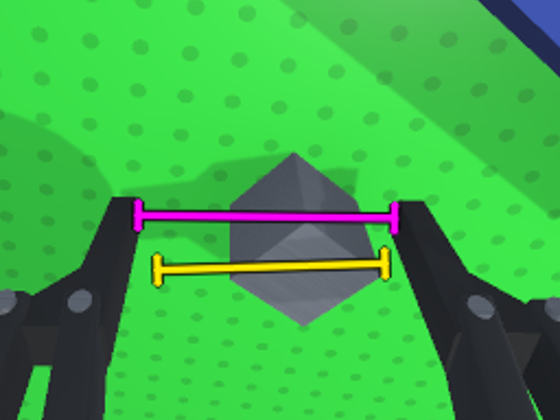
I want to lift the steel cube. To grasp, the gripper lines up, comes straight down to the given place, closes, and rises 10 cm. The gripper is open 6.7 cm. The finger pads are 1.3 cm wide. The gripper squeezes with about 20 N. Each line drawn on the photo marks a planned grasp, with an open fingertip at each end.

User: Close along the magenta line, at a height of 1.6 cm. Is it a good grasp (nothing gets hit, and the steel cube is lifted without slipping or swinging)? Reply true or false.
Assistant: false
